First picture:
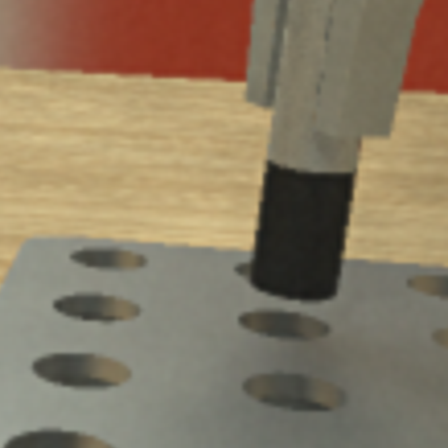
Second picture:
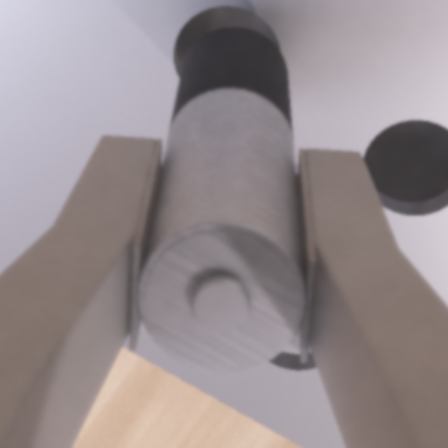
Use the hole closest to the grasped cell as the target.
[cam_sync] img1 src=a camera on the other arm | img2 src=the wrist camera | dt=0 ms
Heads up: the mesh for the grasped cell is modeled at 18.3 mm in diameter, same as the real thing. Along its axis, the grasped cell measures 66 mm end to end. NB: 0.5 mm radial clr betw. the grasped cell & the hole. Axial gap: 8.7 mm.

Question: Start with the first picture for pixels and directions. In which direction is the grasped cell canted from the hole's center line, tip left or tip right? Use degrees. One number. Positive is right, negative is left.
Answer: -2.8

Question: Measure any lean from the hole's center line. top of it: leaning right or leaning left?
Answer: right

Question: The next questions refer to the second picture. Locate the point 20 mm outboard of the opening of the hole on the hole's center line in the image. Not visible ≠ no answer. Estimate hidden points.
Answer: [219, 105]

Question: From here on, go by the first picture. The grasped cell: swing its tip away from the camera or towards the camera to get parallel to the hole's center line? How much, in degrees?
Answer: 0.4° towards

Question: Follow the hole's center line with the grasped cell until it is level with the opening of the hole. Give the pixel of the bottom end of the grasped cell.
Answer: [288, 327]

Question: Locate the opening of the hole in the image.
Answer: [283, 324]

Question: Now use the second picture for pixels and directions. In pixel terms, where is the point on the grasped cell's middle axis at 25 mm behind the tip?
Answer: [230, 140]

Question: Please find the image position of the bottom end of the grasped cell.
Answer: [234, 77]

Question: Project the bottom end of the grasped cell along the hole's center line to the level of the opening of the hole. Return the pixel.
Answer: [237, 57]

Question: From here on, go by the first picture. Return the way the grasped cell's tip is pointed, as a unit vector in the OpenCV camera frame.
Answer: [-0.07, 0.96, 0.26]

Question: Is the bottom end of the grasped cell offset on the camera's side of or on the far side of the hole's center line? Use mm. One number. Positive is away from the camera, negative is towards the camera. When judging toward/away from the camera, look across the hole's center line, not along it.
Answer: -1.5

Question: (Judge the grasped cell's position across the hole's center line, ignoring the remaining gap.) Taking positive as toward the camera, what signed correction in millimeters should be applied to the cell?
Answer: -1.5 mm

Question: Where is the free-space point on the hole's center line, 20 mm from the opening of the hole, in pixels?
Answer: [292, 234]

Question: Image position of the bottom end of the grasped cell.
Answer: [292, 288]

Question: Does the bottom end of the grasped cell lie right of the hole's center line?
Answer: Yes

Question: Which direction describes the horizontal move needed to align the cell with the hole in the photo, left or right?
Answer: Left

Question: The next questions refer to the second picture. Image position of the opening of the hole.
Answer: [227, 57]

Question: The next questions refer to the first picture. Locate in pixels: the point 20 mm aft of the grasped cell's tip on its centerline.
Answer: [306, 197]
